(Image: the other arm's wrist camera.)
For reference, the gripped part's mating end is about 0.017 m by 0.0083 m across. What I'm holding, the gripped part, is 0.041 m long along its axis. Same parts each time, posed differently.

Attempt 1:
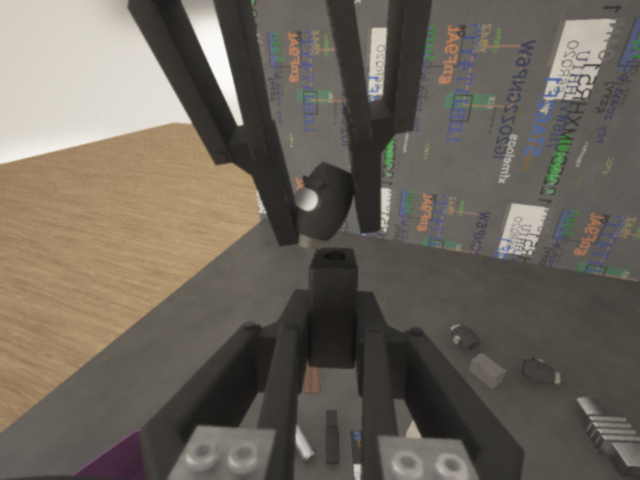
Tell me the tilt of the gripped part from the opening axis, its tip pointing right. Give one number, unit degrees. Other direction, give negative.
-20

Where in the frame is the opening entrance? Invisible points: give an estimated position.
[335, 255]

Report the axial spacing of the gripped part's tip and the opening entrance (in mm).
3.4

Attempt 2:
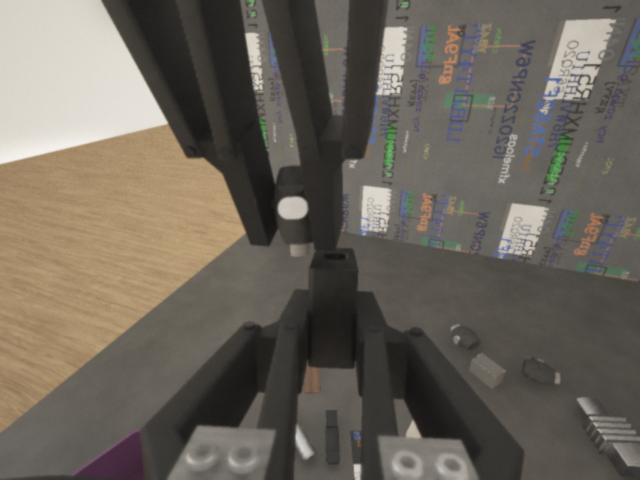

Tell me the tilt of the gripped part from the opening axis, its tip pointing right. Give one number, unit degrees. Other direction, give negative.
4

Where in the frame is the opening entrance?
[335, 255]

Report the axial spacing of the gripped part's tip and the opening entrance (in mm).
0.8

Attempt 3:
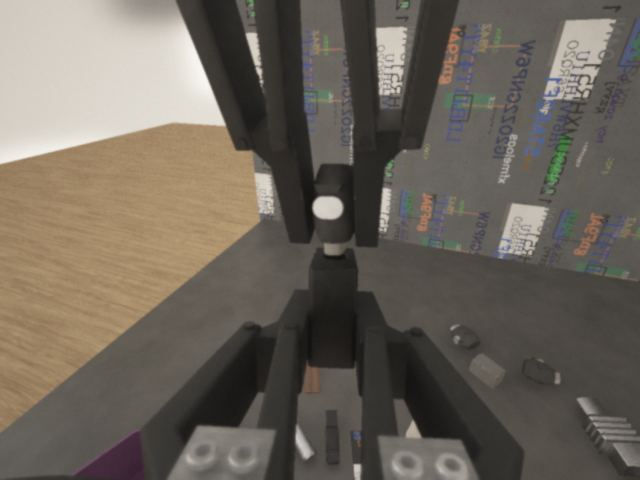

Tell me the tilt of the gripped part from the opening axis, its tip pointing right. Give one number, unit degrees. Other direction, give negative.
0

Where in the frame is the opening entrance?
[335, 255]

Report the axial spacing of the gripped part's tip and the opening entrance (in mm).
2.3

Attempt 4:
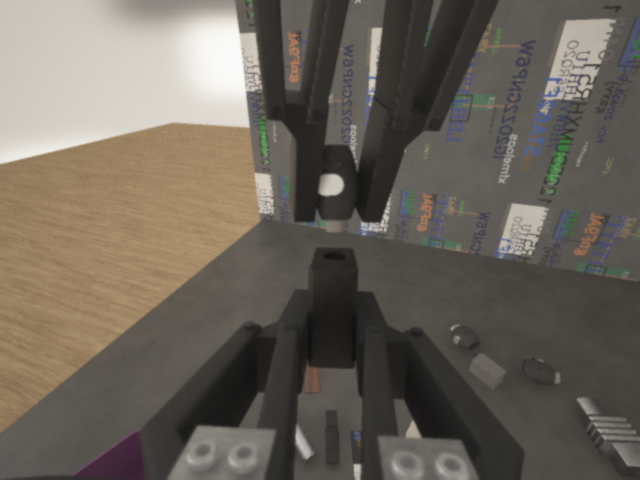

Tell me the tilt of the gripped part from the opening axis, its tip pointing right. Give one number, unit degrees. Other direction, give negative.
2

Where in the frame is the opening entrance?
[335, 255]

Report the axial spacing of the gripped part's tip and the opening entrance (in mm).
11.1
